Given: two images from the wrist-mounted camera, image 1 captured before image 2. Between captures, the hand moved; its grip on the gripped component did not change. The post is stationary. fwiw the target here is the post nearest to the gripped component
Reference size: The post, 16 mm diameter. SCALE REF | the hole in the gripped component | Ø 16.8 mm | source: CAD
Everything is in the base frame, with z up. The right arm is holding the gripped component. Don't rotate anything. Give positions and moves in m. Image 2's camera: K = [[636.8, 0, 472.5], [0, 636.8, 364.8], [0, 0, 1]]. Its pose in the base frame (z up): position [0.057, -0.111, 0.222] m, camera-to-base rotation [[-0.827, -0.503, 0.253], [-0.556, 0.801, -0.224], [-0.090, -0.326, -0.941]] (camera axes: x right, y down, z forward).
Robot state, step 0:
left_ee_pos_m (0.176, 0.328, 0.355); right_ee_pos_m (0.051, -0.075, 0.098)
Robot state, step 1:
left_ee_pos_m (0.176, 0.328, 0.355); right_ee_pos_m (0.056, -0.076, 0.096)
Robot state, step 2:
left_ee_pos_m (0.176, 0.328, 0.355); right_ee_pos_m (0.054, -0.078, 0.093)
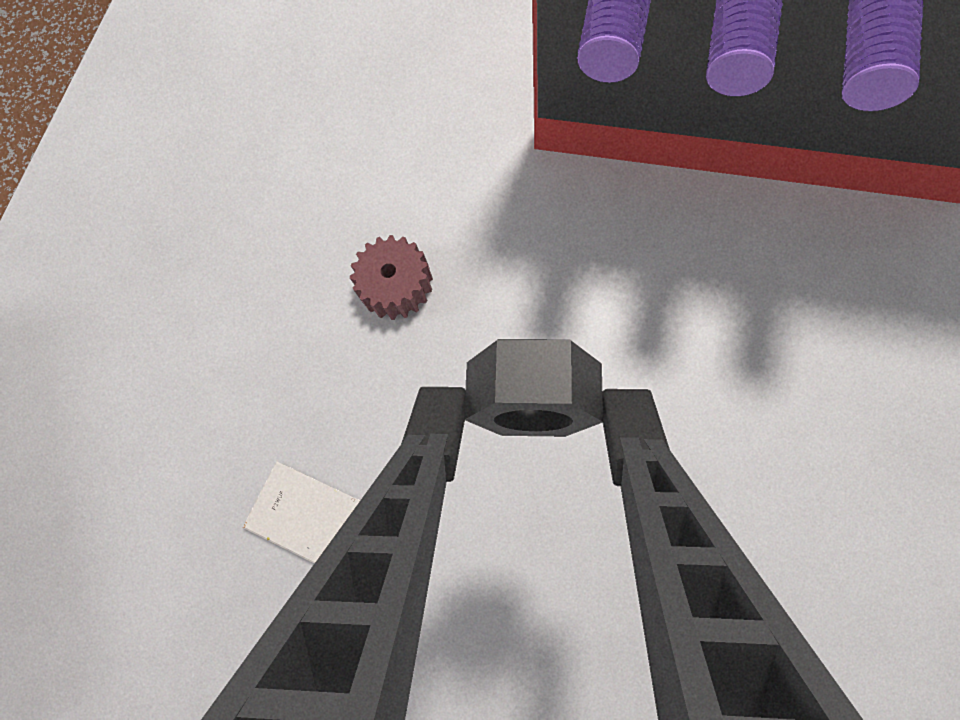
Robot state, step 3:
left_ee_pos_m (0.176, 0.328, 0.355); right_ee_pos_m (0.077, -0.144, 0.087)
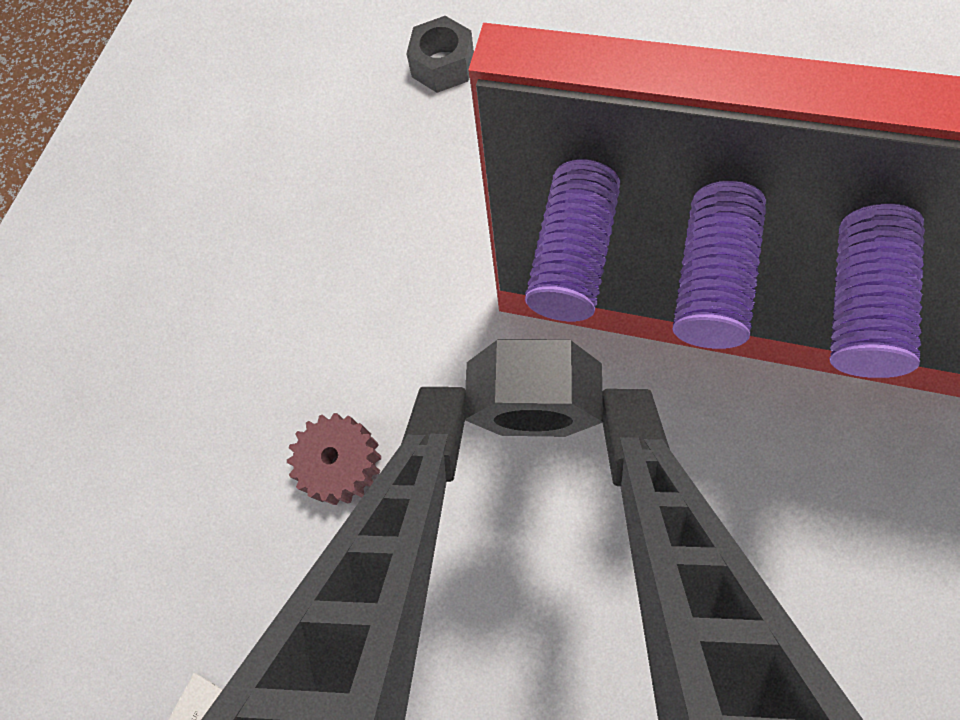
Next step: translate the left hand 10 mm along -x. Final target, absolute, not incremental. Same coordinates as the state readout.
(0.166, 0.328, 0.355)

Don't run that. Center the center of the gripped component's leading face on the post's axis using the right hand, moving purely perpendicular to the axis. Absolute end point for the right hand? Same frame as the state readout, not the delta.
(0.074, -0.145, 0.091)
